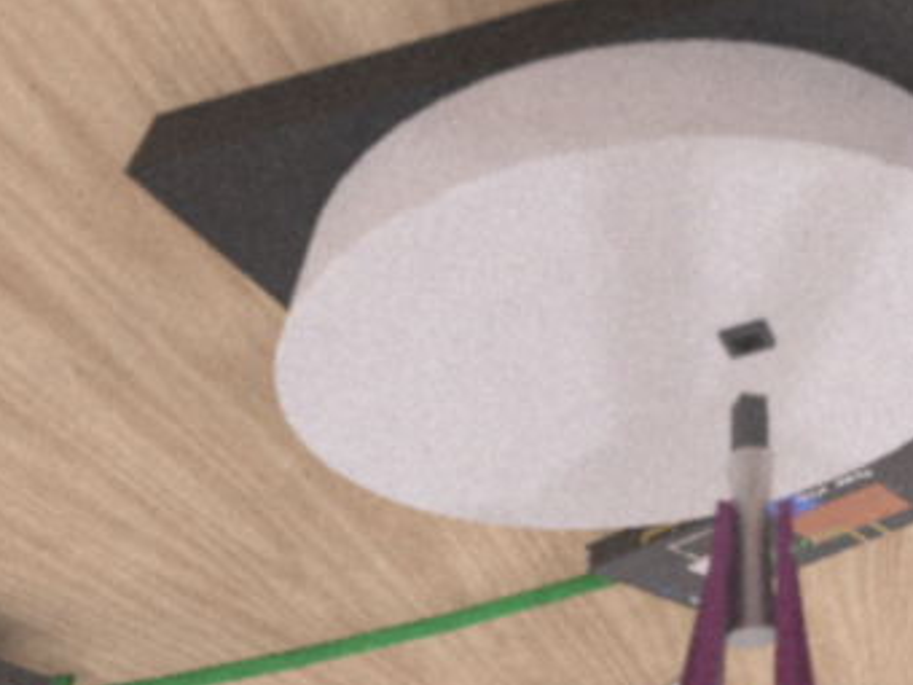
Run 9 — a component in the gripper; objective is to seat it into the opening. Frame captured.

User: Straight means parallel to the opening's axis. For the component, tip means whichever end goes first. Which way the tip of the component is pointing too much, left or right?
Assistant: It points too much to the right.
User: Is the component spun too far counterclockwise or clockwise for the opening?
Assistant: Clockwise
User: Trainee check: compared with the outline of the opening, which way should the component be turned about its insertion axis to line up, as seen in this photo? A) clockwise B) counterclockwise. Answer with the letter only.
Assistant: B
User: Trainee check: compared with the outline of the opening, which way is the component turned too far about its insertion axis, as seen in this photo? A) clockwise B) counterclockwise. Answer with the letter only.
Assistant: A
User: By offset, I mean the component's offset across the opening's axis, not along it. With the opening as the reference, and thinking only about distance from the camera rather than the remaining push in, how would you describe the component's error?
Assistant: Closer to the camera than the target
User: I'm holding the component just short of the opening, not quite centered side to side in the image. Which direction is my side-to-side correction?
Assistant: Rightward.
